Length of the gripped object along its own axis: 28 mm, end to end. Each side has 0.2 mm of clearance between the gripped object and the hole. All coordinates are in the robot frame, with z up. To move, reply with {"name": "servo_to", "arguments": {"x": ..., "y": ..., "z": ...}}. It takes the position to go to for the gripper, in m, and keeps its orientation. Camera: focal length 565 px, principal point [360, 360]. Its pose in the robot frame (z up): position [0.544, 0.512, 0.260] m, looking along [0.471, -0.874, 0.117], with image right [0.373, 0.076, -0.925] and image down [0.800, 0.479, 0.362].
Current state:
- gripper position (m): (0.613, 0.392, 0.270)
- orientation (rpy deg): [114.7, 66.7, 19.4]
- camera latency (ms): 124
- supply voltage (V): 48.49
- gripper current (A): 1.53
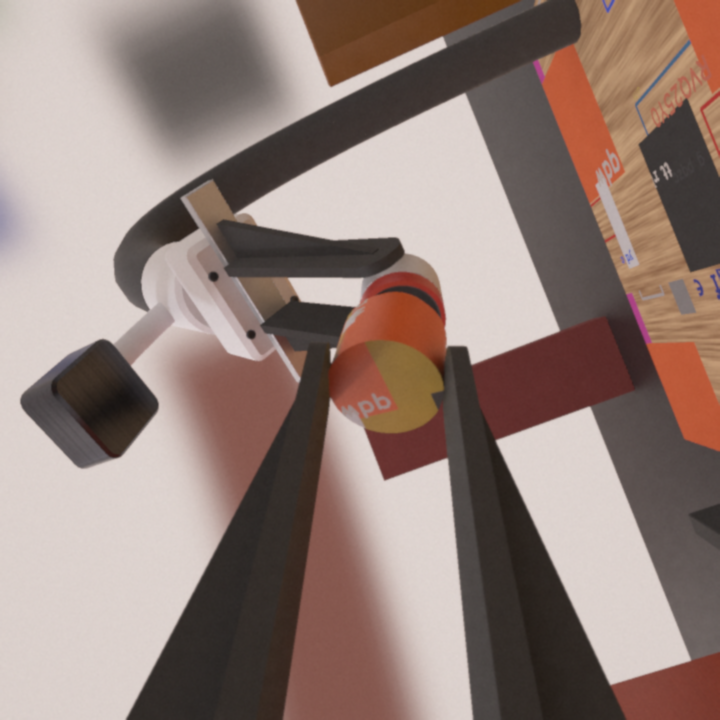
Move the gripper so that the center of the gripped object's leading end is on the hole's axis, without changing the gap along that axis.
{"name": "servo_to", "arguments": {"x": 0.622, "y": 0.392, "z": 0.271}}
